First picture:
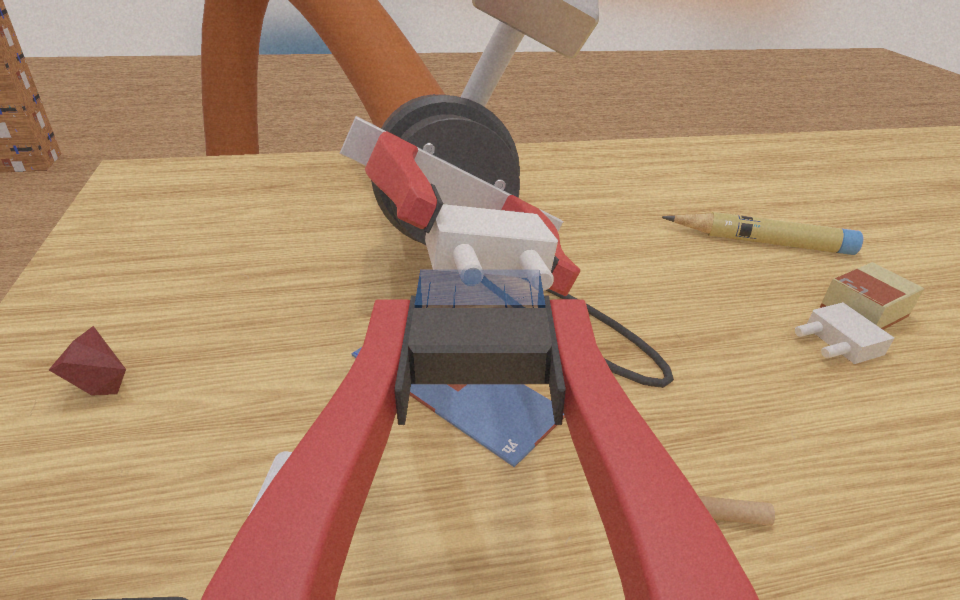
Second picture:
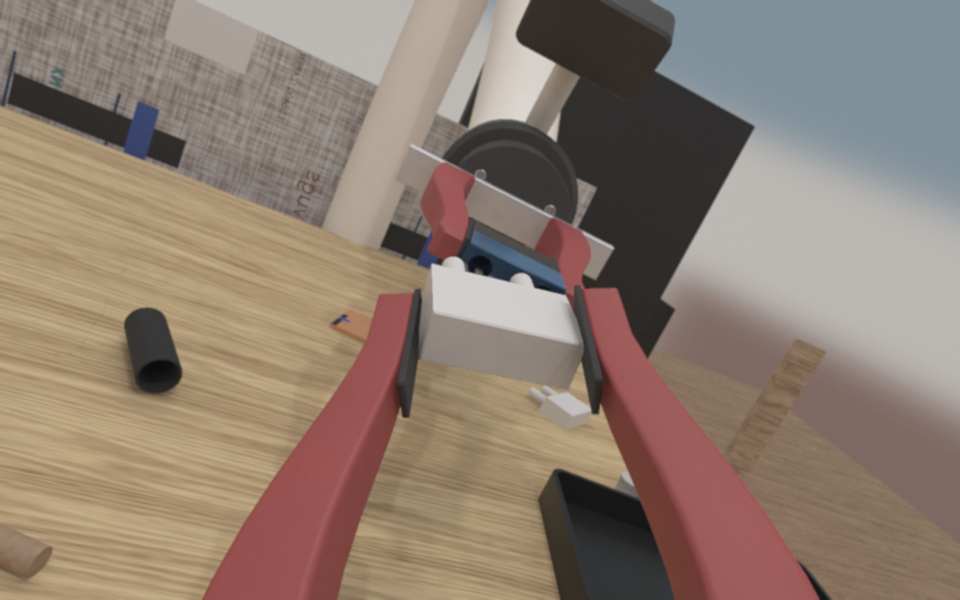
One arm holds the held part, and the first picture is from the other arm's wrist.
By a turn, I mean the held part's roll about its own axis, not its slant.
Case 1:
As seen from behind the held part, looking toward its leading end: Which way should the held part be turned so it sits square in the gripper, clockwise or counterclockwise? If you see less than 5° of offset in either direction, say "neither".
counterclockwise

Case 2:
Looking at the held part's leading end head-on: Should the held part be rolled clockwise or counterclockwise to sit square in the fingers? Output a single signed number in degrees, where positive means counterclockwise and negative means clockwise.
-19

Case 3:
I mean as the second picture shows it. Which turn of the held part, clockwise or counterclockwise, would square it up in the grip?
counterclockwise

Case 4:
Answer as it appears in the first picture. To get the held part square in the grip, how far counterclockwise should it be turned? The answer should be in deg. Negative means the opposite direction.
-19
